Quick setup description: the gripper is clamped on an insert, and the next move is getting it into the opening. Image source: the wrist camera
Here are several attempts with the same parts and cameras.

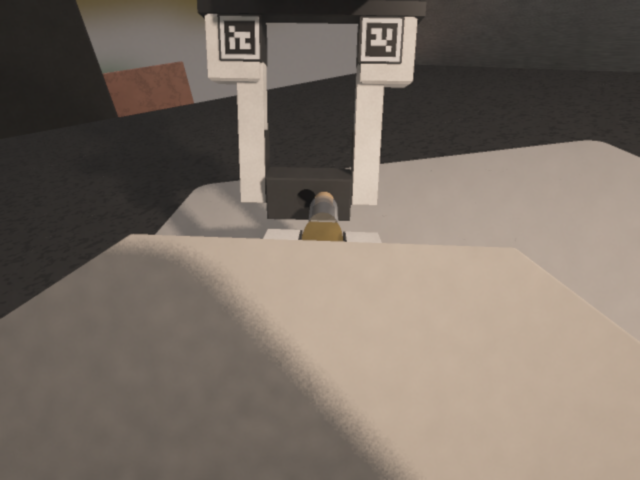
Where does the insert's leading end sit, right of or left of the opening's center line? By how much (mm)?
8 mm right
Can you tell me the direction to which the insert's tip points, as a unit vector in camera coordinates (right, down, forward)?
[0.02, -0.46, 0.89]

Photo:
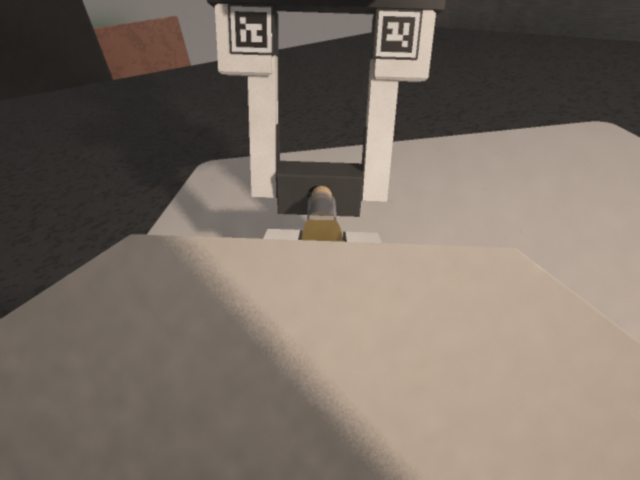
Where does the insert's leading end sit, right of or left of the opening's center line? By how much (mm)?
2 mm right
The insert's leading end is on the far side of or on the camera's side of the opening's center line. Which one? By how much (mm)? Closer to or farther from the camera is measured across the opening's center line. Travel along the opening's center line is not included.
2 mm to the camera's side
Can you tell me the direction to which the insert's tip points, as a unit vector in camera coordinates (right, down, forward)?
[0.00, -0.52, 0.85]

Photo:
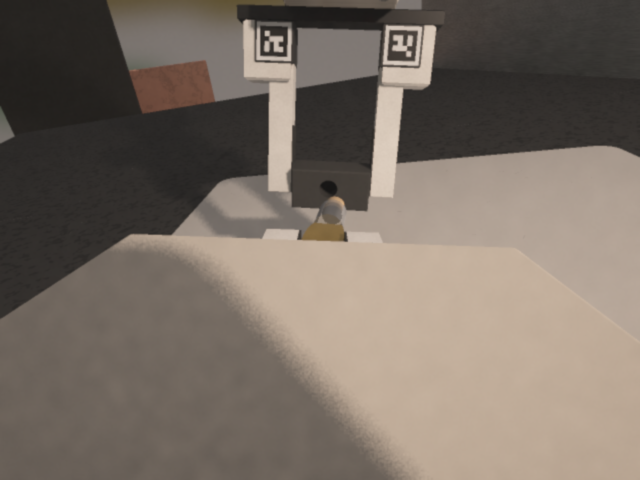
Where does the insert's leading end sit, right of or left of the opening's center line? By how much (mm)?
4 mm right
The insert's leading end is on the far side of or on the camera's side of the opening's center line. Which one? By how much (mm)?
0 mm
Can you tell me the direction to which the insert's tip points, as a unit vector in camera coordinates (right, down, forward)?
[0.14, -0.40, 0.90]

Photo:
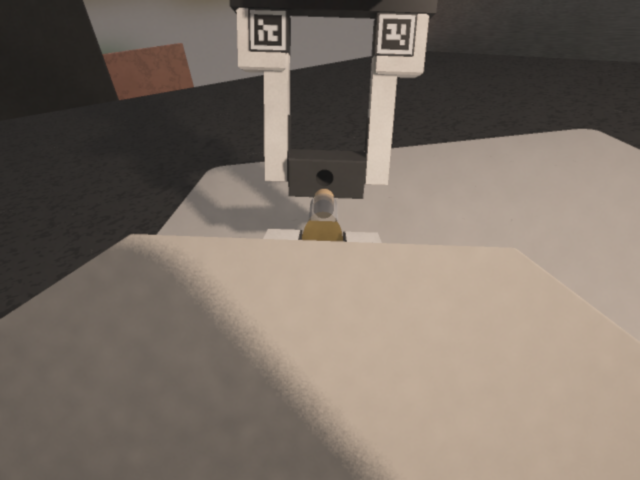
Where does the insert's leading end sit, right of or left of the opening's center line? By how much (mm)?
0 mm
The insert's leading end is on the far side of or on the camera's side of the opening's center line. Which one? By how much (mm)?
0 mm
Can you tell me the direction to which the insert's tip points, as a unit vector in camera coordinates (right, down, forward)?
[0.02, -0.49, 0.87]

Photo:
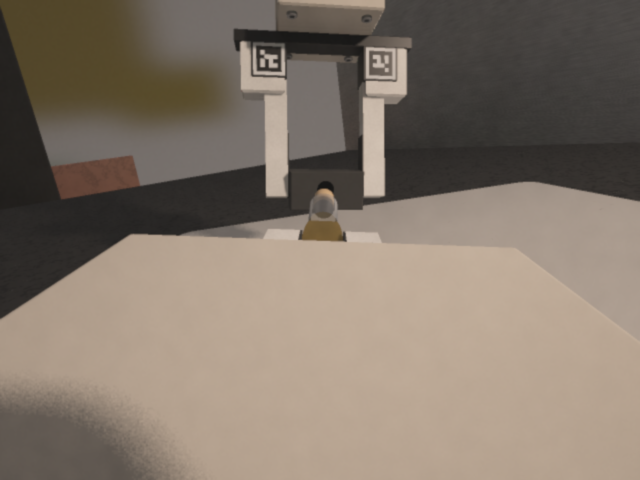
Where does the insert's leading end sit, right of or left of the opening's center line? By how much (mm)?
4 mm left
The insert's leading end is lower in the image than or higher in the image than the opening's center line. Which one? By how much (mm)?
0 mm
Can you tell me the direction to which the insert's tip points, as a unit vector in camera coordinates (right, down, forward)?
[0.02, -0.49, 0.87]

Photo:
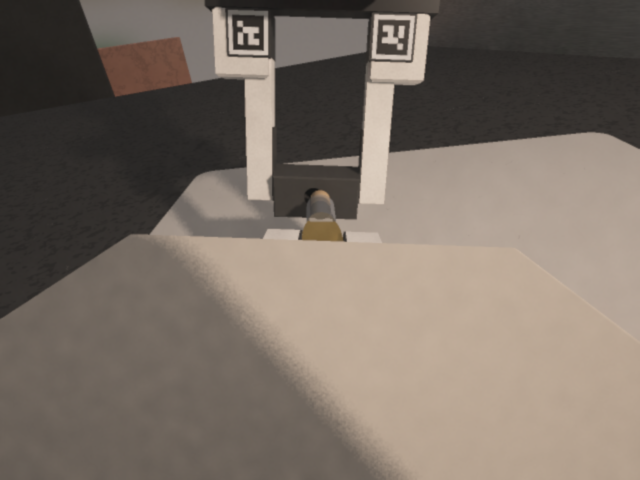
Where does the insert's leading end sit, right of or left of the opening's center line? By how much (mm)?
3 mm right
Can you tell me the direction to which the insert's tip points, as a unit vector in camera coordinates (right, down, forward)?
[-0.02, -0.47, 0.88]

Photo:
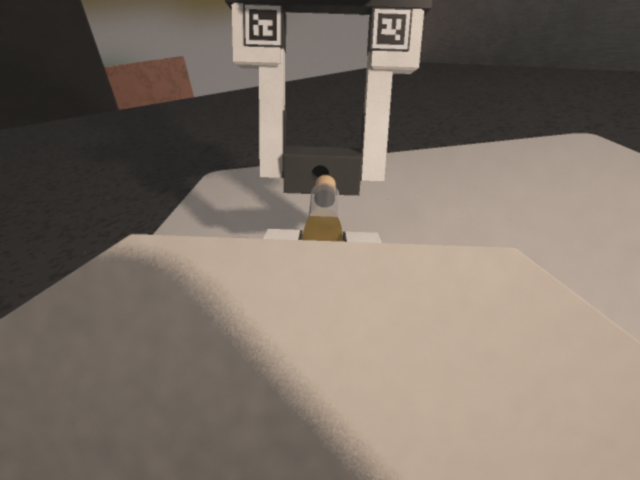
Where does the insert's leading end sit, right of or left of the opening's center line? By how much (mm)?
2 mm right
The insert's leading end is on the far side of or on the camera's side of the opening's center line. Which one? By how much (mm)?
4 mm to the camera's side
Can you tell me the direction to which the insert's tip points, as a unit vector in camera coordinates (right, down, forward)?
[0.04, -0.63, 0.77]

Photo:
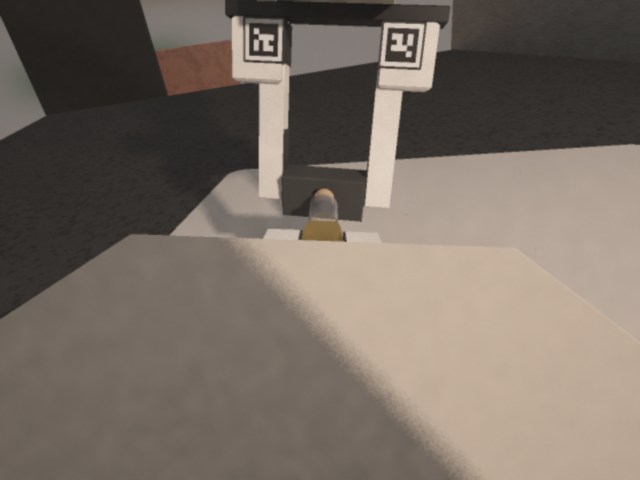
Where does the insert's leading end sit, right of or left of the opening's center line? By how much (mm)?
2 mm right
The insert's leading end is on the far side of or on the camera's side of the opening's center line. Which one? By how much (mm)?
4 mm to the camera's side
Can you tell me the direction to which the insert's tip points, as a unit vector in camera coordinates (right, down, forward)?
[0.02, -0.49, 0.87]
